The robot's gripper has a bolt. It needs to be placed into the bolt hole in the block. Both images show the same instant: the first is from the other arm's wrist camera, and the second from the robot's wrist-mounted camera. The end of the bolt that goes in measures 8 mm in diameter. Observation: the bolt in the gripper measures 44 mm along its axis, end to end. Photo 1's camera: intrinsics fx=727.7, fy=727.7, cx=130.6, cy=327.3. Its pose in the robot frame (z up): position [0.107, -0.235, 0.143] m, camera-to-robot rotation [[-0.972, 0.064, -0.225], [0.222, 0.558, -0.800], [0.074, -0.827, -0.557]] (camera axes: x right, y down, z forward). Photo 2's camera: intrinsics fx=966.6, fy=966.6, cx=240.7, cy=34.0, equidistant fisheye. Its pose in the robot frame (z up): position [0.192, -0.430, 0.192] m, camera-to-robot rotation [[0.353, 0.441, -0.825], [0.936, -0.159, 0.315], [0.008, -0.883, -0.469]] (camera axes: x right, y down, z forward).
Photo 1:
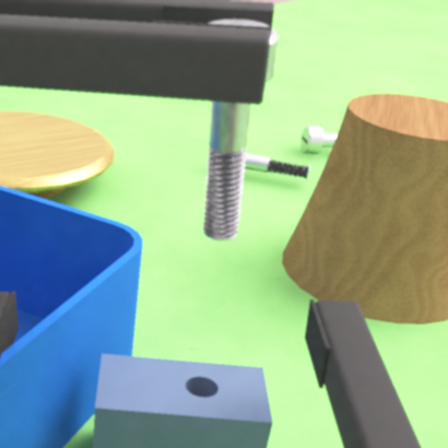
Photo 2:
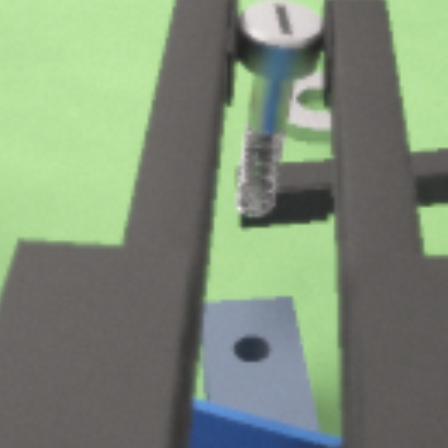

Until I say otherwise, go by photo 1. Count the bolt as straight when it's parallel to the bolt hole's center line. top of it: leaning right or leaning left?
left
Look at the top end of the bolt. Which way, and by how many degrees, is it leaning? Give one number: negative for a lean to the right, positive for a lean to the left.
+3.6°
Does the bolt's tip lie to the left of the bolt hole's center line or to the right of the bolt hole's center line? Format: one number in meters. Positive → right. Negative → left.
-0.0015
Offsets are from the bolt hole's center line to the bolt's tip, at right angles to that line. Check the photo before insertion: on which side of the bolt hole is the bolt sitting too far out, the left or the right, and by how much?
The left, 1.5 mm
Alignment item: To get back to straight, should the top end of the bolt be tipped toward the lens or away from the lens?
The top end should be tipped 6.1° away from the lens.
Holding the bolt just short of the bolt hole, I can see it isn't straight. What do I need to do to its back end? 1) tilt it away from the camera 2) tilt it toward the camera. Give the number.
1
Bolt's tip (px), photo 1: (220, 232)
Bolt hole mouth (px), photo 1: (201, 386)
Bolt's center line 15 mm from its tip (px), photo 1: (225, 171)
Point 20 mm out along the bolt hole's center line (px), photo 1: (212, 322)
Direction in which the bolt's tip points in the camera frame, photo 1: [0.01, 0.77, 0.63]
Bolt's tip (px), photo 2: (253, 205)
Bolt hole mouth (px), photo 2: (251, 349)
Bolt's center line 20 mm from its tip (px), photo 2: (266, 126)
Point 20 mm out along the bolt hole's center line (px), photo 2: (253, 286)
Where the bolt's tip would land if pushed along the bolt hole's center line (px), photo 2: (250, 353)
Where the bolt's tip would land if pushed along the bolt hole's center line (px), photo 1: (196, 385)
